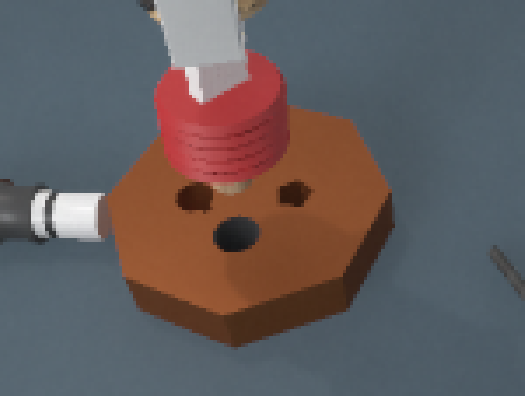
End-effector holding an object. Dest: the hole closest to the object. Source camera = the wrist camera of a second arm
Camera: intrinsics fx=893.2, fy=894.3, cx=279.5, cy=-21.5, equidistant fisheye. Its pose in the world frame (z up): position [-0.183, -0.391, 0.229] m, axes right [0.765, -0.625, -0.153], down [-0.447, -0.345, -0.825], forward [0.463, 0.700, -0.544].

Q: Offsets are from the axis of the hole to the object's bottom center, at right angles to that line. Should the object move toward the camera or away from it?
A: toward
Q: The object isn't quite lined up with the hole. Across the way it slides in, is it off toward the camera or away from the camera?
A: away
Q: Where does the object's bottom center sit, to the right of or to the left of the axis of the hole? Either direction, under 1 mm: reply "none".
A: Right
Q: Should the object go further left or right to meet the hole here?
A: left
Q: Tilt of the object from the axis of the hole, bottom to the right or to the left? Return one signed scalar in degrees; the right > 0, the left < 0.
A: -5.2
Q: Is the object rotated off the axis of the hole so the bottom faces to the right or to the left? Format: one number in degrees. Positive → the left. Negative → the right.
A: 5.2
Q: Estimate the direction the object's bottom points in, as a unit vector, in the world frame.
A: [-0.07, 0.06, -1.00]
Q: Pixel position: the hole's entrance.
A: (236, 234)
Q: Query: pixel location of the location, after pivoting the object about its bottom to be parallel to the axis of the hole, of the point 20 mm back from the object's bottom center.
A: (219, 130)
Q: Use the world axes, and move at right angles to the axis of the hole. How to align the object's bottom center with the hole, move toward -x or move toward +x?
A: -x
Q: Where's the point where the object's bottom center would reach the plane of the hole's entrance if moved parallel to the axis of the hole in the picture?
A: (245, 226)
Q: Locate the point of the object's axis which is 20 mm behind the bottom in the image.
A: (225, 129)
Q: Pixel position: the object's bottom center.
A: (232, 178)
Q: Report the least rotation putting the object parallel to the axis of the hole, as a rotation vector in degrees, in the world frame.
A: [-3, -4, 0]
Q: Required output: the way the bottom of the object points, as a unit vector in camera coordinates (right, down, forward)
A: [0.06, 0.83, 0.55]
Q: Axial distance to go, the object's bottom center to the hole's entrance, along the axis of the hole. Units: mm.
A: 22.0 mm
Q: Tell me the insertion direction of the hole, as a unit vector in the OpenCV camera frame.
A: [0.15, 0.83, 0.54]
